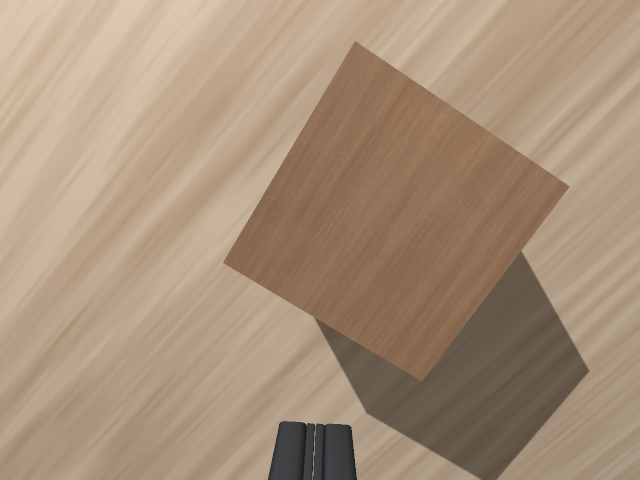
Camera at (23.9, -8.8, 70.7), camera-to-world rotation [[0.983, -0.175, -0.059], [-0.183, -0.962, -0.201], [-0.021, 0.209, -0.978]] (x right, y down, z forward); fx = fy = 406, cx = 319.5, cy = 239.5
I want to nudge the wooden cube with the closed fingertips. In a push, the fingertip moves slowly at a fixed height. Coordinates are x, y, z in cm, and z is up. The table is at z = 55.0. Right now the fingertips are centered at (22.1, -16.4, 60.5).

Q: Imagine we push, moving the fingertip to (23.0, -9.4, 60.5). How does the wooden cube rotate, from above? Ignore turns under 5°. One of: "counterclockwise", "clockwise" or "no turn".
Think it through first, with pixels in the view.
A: The push goes from (315, 432) to (298, 184).
In the view, it goes mostly up.
The center of mass is at (376, 209). Projected to the push's height, it's at (388, 222).
The push's line passes left of the center of mass.
Pushing up, left of the center of mass, turns it clockwise.
Answer: clockwise
